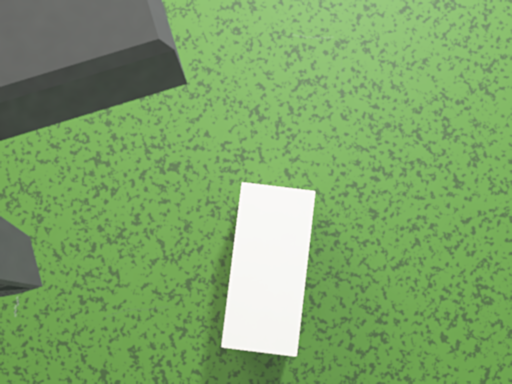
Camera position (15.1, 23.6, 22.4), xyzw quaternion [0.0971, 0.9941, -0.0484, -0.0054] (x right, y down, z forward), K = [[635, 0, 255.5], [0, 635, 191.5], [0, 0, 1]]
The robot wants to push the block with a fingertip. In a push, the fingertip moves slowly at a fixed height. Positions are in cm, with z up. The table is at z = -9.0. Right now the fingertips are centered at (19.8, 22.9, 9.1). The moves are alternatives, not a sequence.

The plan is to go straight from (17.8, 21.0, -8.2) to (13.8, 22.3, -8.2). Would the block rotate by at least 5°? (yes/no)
yes

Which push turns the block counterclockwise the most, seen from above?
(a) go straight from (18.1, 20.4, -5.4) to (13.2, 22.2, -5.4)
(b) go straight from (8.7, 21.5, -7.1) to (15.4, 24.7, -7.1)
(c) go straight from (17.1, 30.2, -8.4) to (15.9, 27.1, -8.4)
(b)

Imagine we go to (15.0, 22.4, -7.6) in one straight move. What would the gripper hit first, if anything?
The block

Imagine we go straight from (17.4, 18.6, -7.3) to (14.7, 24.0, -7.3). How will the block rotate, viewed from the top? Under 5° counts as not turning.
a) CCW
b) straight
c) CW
c

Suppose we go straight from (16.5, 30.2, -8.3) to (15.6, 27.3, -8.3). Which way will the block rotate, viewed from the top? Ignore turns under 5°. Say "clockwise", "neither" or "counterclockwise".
neither

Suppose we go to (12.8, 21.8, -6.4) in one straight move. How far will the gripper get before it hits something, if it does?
About 15.4 cm

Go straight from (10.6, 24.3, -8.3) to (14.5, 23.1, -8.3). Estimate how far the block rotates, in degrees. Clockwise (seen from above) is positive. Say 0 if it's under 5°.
-38

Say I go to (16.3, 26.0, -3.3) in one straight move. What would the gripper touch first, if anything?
Nothing

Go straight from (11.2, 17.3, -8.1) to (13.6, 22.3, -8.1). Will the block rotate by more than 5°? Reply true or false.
false

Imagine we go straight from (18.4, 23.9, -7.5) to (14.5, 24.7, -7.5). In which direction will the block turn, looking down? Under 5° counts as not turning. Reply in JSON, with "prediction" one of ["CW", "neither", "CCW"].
{"prediction": "CCW"}
